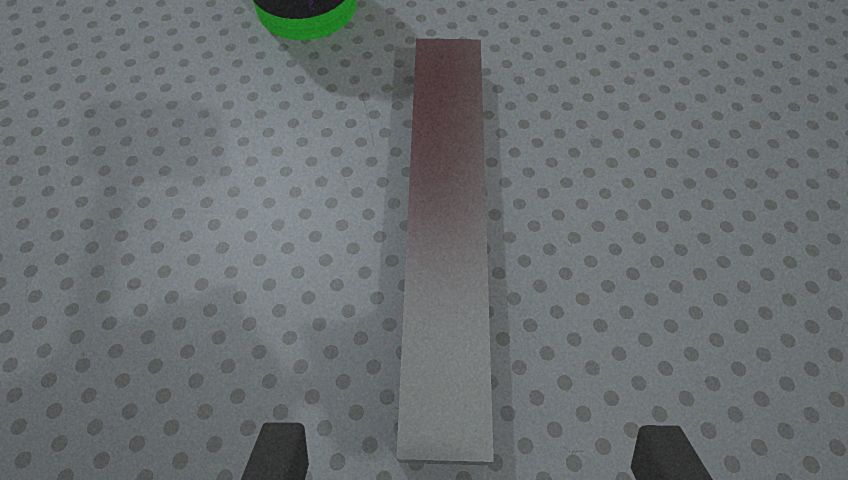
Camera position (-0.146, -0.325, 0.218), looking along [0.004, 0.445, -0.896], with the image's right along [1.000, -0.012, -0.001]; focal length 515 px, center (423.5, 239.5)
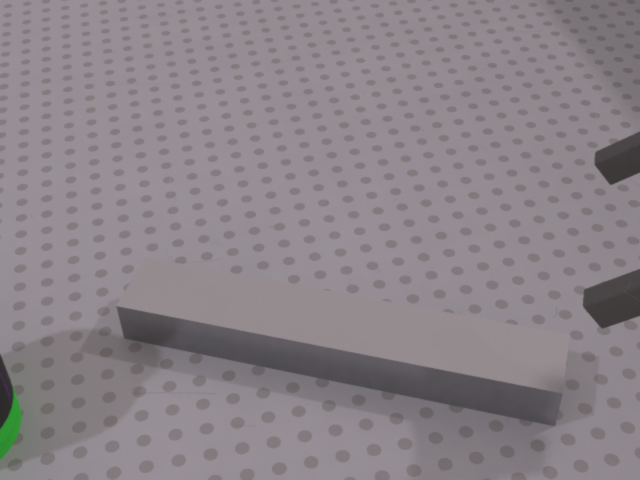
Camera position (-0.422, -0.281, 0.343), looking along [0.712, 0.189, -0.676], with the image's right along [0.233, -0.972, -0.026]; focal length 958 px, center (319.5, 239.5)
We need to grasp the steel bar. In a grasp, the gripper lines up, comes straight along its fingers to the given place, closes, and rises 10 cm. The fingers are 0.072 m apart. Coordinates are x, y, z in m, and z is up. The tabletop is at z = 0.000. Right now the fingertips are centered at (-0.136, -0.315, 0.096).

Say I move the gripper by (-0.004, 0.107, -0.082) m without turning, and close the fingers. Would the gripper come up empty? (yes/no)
no

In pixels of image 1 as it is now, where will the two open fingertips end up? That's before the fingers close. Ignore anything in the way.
(355, 209) and (514, 210)

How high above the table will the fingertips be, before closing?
0.014 m
